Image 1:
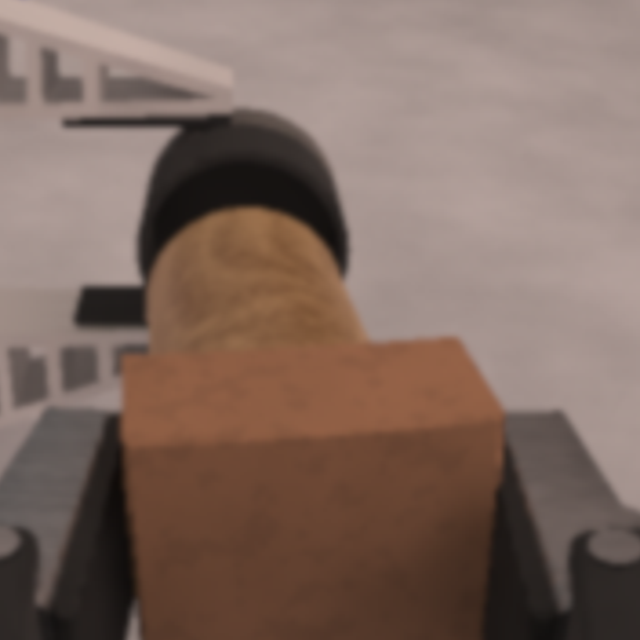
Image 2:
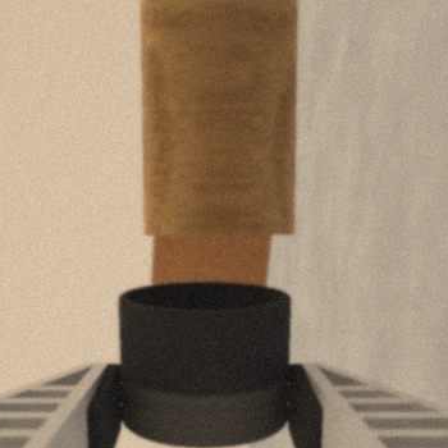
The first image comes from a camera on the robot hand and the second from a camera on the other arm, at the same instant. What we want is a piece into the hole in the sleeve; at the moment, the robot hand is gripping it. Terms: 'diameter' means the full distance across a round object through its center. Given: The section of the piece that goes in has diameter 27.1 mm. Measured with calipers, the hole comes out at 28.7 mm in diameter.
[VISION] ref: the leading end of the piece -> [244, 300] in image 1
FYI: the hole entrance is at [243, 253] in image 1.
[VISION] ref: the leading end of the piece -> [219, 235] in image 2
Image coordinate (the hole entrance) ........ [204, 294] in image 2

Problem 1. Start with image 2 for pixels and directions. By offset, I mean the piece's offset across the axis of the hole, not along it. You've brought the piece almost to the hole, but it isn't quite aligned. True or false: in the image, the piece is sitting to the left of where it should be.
False
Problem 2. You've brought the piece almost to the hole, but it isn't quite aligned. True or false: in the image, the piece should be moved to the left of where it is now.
True
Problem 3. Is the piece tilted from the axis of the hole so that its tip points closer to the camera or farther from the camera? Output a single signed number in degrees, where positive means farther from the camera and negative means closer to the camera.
-5
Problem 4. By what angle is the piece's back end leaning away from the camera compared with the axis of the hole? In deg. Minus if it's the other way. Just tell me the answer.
5
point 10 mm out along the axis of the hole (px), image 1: [243, 280]
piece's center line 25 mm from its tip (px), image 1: [265, 384]
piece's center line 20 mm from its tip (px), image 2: [218, 120]
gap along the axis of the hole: 10.9 mm
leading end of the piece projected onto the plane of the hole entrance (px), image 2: [218, 294]
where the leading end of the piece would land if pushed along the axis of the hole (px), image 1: [243, 269]
